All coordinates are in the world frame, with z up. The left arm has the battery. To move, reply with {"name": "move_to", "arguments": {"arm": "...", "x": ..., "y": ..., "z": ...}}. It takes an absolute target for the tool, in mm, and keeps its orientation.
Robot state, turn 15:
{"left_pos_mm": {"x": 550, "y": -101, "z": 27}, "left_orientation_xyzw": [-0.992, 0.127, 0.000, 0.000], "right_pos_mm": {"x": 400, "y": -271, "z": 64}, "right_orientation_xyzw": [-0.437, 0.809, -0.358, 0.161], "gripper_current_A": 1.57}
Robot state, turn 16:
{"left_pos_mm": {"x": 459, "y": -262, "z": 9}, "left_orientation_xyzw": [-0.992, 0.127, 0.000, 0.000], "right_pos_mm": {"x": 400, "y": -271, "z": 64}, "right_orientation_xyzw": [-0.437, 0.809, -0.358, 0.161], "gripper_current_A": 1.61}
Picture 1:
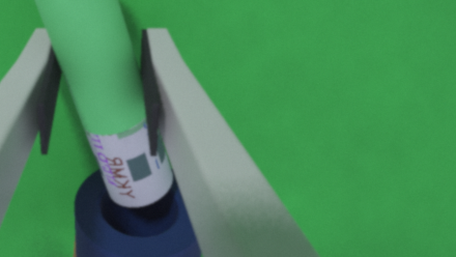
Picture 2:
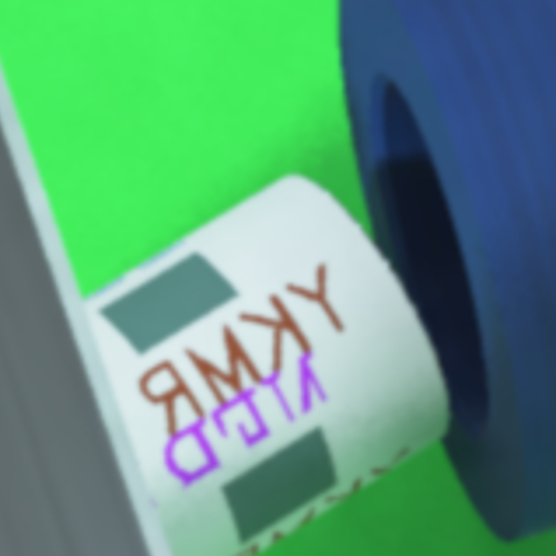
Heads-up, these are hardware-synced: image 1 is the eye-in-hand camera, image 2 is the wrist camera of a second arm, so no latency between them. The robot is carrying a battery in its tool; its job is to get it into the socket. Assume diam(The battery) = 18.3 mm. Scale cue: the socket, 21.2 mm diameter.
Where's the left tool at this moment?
{"x": 459, "y": -262, "z": 9}
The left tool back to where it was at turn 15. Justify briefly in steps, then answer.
Now at {"x": 459, "y": -262, "z": 9}
Move by {"x": 91, "y": 161, "z": 18}
x: 459 + 91 = 550
y: -262 + 161 = -101
z: 9 + 18 = 27
=> {"name": "move_to", "arguments": {"arm": "left", "x": 550, "y": -101, "z": 27}}
